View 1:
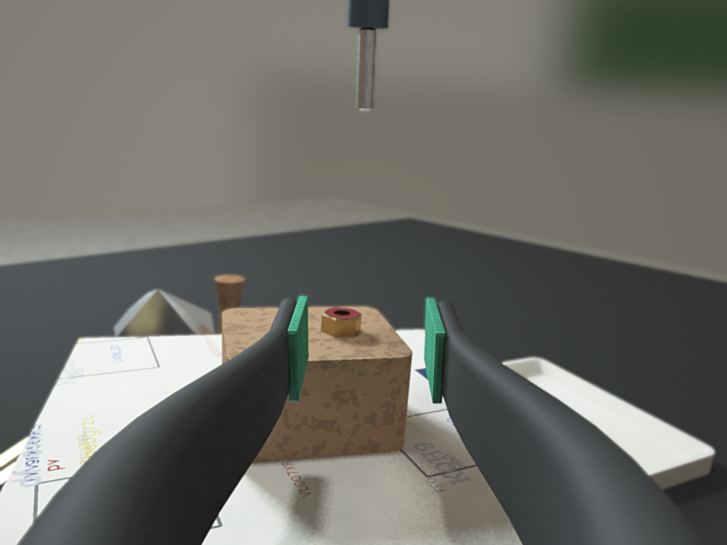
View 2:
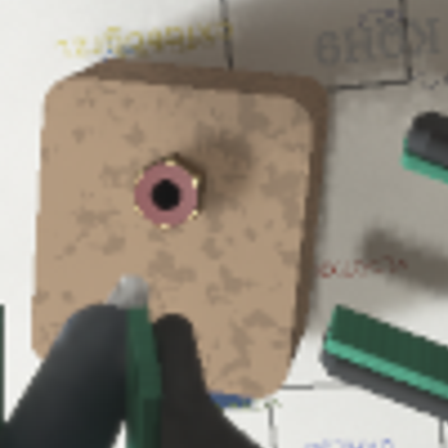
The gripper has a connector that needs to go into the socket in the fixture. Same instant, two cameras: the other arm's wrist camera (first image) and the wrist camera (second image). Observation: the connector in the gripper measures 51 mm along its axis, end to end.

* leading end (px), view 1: (364, 110)
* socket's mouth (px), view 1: (342, 313)
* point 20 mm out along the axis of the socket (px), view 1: (346, 239)
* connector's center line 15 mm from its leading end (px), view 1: (367, 41)
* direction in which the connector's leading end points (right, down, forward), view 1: [-0.04, 0.95, 0.32]
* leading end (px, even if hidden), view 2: (133, 290)
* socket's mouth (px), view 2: (166, 195)
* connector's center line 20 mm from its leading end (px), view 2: (101, 354)
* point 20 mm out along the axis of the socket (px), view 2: (135, 225)
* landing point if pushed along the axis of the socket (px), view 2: (214, 196)
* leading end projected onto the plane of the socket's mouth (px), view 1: (350, 321)
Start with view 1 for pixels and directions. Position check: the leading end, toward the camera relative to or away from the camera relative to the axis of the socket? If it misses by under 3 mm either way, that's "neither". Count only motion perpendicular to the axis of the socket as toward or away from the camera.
toward
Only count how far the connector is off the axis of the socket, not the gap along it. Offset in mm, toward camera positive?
6.6 mm
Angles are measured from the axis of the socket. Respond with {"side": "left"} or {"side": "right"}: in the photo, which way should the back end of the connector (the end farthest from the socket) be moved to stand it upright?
{"side": "right"}
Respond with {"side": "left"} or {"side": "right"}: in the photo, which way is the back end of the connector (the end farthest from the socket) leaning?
{"side": "left"}
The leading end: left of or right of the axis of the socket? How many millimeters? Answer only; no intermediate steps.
2.3 mm right
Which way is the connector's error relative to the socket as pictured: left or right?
Right
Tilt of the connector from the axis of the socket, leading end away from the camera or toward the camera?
away
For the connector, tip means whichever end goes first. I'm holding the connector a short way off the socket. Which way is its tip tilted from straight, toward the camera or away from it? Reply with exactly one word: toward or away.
away
